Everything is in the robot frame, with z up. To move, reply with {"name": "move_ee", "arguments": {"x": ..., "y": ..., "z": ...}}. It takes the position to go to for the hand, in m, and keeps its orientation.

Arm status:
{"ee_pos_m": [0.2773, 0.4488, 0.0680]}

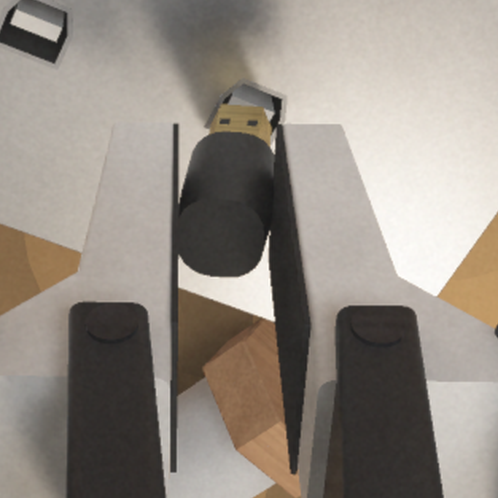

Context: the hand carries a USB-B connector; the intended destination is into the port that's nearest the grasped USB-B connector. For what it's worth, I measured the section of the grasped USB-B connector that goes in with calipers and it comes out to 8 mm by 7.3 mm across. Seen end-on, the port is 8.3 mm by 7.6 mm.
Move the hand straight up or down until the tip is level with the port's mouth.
{"name": "move_ee", "arguments": {"x": 0.2773, "y": 0.4488, "z": 0.0655}}

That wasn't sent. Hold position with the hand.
{"name": "move_ee", "arguments": {"x": 0.2773, "y": 0.4488, "z": 0.0680}}
